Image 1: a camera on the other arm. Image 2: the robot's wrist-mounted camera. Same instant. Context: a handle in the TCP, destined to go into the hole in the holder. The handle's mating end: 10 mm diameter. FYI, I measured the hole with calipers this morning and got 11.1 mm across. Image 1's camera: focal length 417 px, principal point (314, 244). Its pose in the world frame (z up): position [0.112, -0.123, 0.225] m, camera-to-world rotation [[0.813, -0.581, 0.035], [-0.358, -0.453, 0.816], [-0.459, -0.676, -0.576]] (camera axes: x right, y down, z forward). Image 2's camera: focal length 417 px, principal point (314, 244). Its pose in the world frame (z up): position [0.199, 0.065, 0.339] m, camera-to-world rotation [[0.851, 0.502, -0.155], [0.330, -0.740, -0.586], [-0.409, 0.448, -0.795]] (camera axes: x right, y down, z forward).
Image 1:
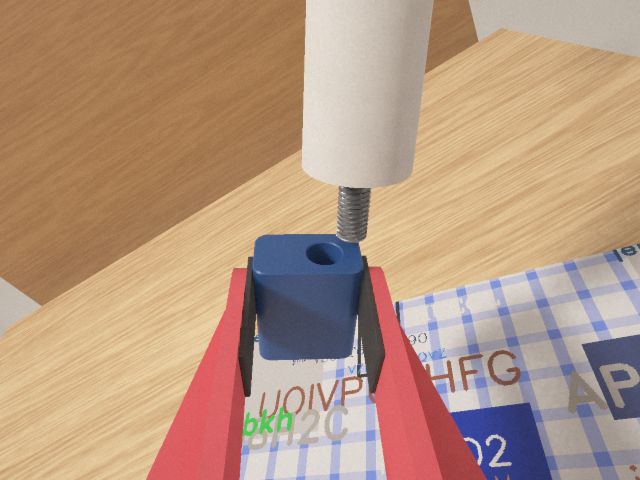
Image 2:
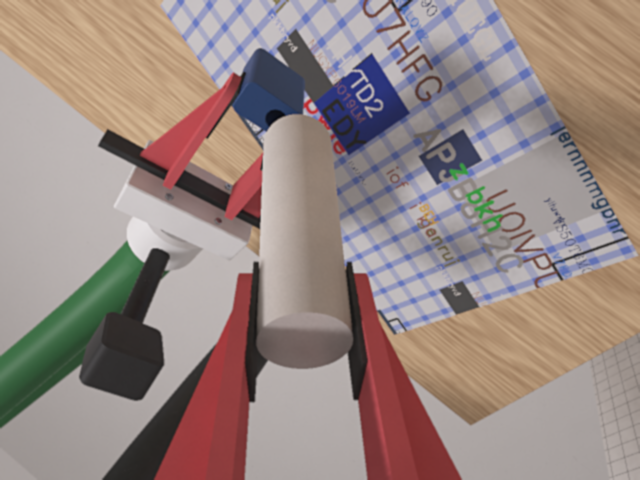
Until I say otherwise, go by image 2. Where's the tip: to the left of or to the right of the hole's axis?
right
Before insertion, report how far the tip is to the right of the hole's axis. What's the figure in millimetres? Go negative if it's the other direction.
10.7
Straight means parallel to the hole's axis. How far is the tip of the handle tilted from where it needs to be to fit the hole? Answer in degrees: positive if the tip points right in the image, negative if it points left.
-2.6°
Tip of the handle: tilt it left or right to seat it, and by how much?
Right by 2.6°
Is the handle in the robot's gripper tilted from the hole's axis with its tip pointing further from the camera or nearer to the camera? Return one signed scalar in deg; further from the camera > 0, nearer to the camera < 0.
5.2
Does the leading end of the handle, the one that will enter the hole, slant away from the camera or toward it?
away
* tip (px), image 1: (351, 235)
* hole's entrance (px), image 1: (324, 252)
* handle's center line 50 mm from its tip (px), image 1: (364, 68)
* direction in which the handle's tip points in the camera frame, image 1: [-0.02, 0.85, 0.52]
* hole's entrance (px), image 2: (276, 119)
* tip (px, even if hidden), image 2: (296, 123)
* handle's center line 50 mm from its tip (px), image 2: (298, 177)
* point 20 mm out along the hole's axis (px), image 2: (273, 141)
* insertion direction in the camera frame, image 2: [0.01, -0.73, 0.68]
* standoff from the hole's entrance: 2.2 mm
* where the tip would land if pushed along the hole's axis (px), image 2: (297, 121)
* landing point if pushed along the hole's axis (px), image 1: (350, 241)
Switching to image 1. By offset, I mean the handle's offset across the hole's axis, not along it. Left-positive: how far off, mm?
-8.0 mm
